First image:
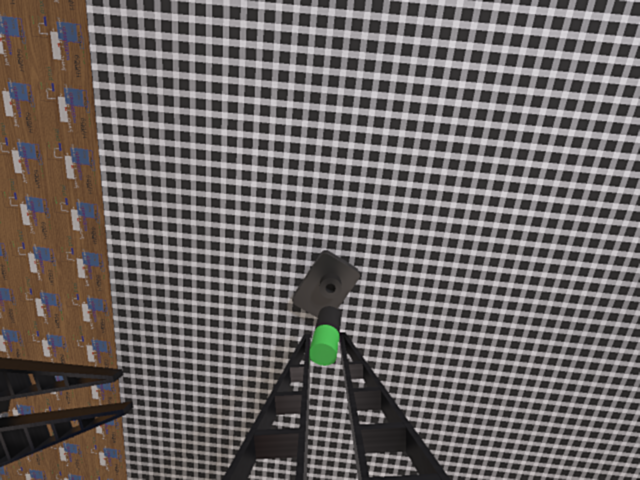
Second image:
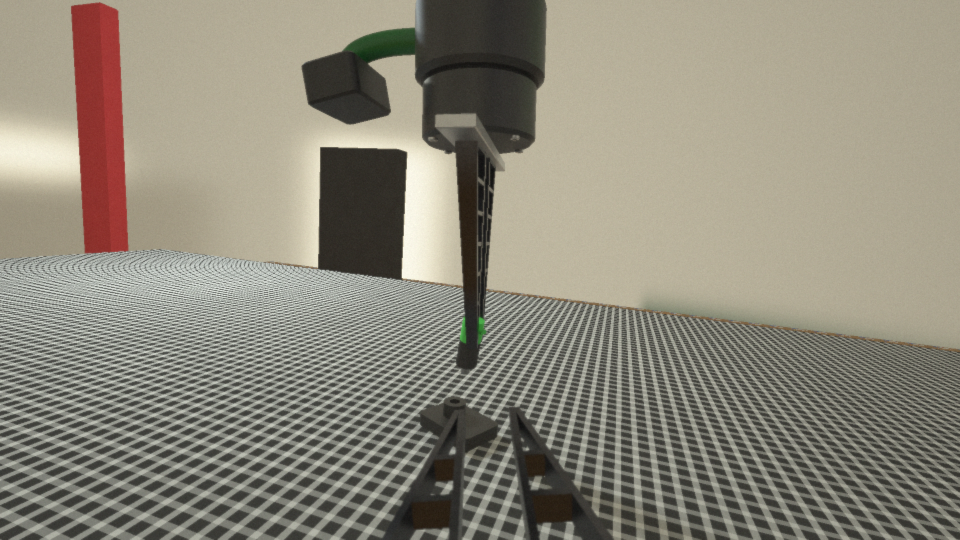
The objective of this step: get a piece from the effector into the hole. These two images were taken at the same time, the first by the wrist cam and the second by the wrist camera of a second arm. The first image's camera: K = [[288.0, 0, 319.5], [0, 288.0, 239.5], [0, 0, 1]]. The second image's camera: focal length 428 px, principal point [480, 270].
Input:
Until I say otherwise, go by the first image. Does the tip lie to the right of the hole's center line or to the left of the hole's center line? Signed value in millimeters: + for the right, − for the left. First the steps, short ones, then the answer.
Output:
Tip at [331, 309], hole at [330, 288]
Gap along the axis ≈ 18.9 mm
Pushed straight in, it lands at [331, 295]
Its miss has a component of 0.8 px to the right
Scale that way ≈ 1.61 px/mm
Offset = 0.8 / 1.61 = 0.5 mm
Answer: 0.5
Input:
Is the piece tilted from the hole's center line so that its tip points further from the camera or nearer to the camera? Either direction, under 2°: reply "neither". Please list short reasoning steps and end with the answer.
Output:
Tip at [331, 309]
30 mm back along its center line: [324, 347]
If it were straight, that would be at [330, 341]
The difference has a component of 7.2 px further from the camera
At about 1.91 px/mm, that's 7.2 / 1.91 = 3.8 mm
Its rear end leans asin(3.8 / 30) = 7° that way, so its tip points nearer to the camera
Answer: Nearer
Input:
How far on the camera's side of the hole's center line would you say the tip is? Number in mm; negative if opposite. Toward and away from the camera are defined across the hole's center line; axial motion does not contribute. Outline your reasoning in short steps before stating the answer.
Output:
The first image: tip at [331, 309], hole at [330, 288]
The second image: tip at [464, 372], hole at [454, 401]
Let g be the gap along the axis, d the offset away from the first image's camera, and s the offset to the right in the first image
s ≈ 0.5 mm
In the first image it looks 11.9 mm out along the axis: 0.4 g + 0.92 d = 11.9
In the second image it looks 16.8 mm out along the axis: 0.91 g - 0.1 d + 0.41 s = 16.8
Solving: g = 18.8 mm, d = 4.8 mm
Answer: -4.8
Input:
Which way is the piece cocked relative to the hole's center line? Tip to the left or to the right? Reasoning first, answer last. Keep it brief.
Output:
Tip at [331, 309]
30 mm back along its center line: [324, 347]
If it were straight, that would be at [330, 341]
The difference has a component of 6.8 px to the left
At about 2.17 px/mm, that's 6.8 / 2.17 = 3.1 mm
Its rear end leans asin(3.1 / 30) = 6° that way, so its tip points to the right
Answer: Right
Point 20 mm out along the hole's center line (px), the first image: [330, 303]
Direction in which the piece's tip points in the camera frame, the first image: [0.14, -0.36, 0.92]
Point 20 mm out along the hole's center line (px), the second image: [457, 369]
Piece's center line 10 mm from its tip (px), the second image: [467, 357]
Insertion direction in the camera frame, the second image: [-0.07, 0.99, 0.14]
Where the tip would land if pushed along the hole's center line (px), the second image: [462, 402]
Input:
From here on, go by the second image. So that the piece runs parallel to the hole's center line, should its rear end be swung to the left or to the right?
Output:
Left
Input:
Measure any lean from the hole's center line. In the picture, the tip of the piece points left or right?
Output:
left
